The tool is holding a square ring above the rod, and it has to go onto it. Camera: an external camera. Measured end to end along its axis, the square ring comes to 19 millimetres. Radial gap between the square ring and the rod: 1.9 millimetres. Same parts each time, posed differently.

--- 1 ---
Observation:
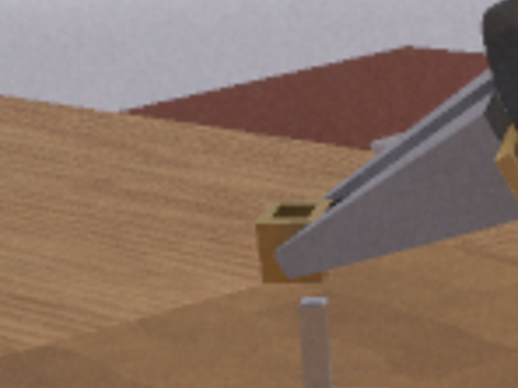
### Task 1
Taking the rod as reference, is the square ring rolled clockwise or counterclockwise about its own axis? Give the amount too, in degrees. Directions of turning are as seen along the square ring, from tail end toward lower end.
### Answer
clockwise, 7°
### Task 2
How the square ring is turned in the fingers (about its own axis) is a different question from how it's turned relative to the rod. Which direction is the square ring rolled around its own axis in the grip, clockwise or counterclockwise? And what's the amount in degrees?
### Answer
0°
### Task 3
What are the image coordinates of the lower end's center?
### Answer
(300, 271)
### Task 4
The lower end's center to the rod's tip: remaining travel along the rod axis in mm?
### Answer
8 mm

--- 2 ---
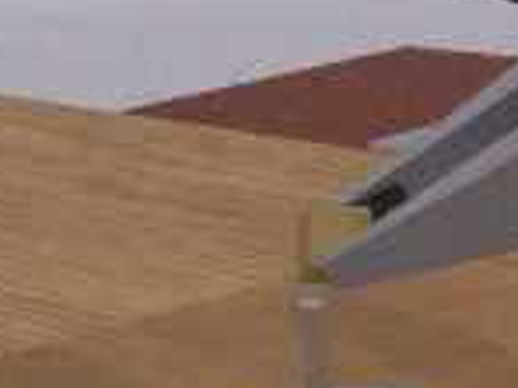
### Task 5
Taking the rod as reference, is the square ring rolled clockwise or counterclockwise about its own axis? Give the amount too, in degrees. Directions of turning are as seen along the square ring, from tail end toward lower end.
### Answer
counterclockwise, 19°
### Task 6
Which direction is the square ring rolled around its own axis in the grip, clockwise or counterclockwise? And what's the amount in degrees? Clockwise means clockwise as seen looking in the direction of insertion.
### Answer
counterclockwise, 18°
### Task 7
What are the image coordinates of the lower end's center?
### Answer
(335, 276)
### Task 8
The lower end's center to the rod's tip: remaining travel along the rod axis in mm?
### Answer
6 mm

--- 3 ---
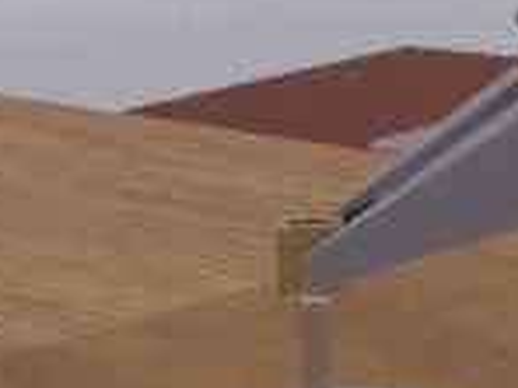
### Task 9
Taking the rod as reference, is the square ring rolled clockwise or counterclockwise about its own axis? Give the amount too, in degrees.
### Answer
counterclockwise, 6°
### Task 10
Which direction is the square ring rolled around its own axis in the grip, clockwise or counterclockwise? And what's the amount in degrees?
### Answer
0°
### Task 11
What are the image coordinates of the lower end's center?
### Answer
(313, 286)
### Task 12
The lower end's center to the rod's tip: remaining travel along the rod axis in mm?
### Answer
8 mm

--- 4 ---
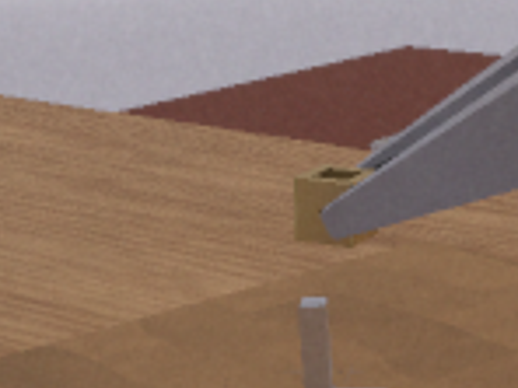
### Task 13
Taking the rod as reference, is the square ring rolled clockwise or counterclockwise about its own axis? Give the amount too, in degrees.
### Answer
clockwise, 21°
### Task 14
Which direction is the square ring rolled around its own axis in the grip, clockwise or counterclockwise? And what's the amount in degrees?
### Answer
clockwise, 21°
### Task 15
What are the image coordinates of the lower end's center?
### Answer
(336, 236)
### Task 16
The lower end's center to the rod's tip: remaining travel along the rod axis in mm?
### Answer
19 mm

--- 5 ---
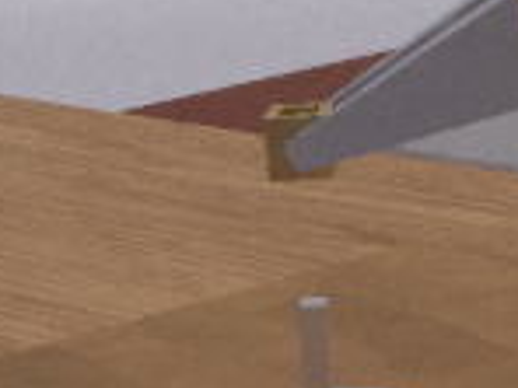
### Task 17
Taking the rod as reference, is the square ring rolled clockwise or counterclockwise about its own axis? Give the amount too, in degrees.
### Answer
0°
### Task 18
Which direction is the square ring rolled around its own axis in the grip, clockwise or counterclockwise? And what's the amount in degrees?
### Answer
0°
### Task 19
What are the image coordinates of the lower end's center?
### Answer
(303, 173)
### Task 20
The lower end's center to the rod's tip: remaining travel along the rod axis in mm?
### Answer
40 mm

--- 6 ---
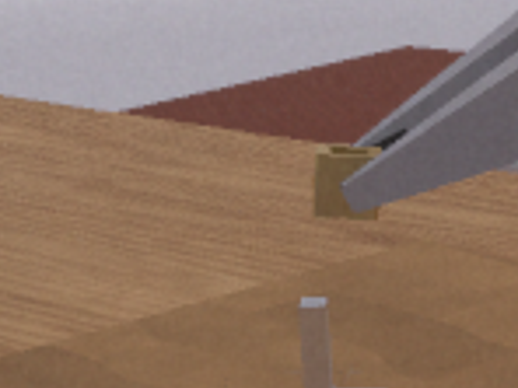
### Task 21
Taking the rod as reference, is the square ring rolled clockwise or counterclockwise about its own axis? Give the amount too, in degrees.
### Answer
counterclockwise, 3°
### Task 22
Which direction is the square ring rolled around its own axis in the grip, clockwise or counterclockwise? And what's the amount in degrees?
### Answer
clockwise, 8°
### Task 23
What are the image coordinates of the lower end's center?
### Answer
(346, 213)
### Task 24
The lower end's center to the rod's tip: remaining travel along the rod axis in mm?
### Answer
25 mm
